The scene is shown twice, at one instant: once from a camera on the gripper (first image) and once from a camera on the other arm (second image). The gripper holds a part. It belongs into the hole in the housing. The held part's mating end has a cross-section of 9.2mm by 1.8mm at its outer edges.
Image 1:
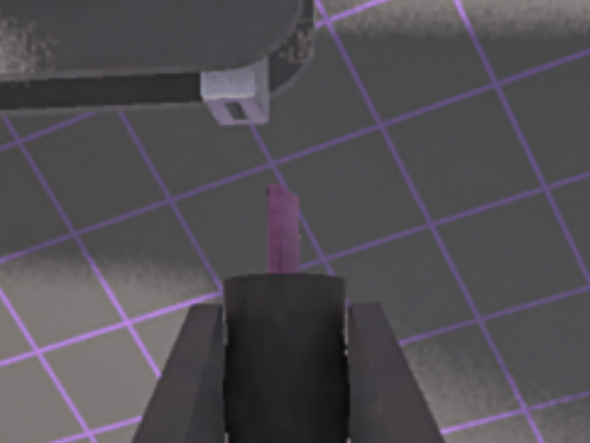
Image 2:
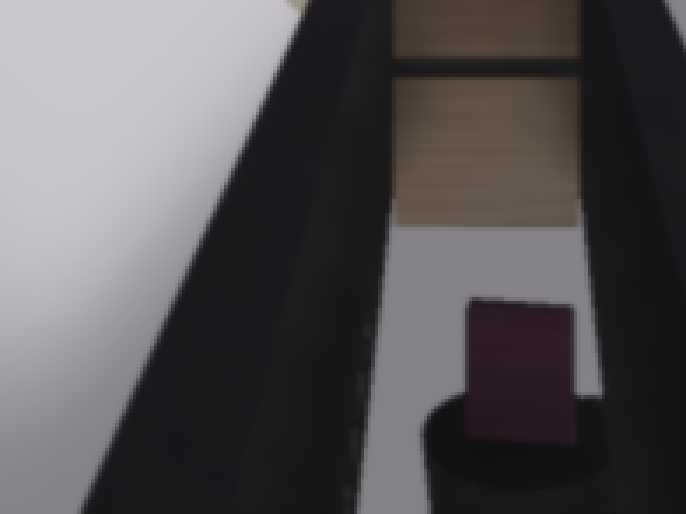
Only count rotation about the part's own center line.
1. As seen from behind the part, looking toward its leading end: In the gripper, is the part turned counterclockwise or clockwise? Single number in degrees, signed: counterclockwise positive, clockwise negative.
15
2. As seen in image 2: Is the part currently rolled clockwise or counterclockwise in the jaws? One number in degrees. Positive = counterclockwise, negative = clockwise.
-15
